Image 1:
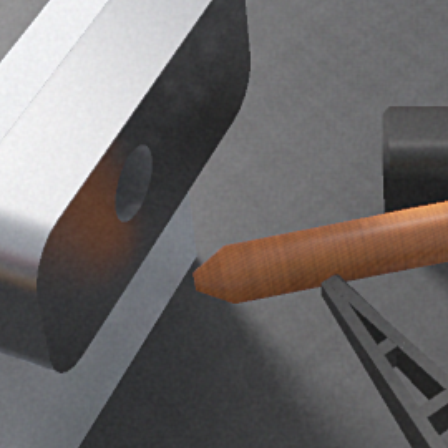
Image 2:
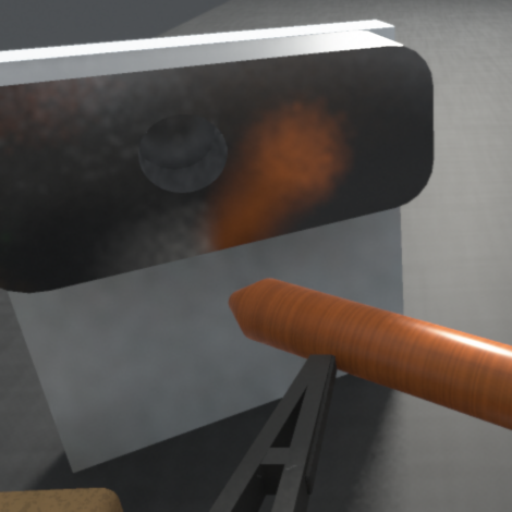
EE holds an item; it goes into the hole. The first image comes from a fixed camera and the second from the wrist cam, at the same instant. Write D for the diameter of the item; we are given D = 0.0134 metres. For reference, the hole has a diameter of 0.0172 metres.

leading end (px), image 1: (194, 281)
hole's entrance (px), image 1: (133, 183)
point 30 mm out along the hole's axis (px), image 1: (259, 219)
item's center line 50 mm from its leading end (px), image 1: (409, 239)
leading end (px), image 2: (235, 300)
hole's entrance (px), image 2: (184, 154)
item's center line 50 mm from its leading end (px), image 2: (436, 363)
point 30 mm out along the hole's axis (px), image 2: (209, 210)
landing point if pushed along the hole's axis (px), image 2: (226, 278)
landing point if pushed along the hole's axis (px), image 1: (156, 269)
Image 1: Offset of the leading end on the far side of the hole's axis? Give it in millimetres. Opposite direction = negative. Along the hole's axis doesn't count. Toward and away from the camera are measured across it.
27.3
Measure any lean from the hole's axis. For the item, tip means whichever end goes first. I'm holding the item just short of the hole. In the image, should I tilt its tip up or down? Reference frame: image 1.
Up
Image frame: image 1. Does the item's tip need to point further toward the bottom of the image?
No
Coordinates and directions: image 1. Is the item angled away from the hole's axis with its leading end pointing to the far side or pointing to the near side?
near side
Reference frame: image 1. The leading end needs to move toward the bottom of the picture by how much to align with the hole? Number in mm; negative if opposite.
-16.9
